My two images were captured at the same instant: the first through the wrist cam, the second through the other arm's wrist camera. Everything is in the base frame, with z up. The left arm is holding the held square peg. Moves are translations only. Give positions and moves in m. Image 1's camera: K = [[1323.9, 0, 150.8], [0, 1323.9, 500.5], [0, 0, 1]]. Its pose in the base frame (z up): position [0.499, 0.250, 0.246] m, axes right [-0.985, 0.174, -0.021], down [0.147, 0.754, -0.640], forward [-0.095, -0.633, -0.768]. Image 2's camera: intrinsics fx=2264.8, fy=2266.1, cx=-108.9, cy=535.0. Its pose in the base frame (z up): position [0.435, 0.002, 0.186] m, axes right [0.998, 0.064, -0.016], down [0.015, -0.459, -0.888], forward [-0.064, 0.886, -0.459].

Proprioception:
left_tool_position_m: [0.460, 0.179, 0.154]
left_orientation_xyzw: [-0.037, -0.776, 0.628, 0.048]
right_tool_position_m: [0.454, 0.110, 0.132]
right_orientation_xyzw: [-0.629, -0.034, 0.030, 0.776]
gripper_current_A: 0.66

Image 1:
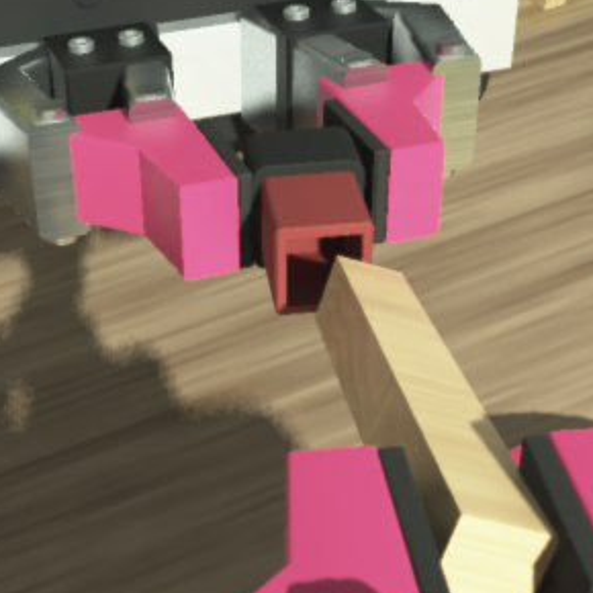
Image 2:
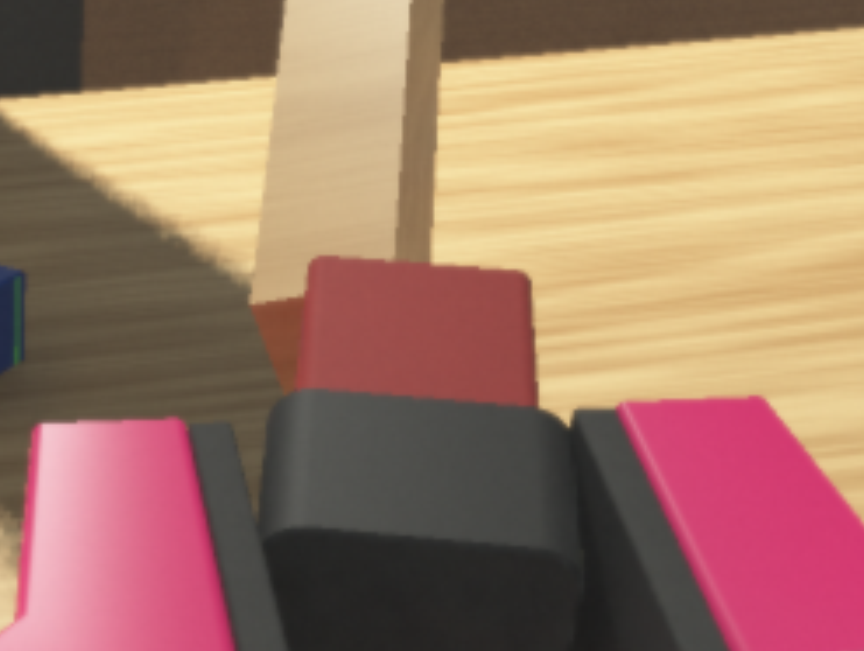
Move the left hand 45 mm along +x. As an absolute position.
[0.505, 0.179, 0.154]
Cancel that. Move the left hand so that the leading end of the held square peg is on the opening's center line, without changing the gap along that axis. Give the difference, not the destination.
[0.004, -0.001, 0.002]
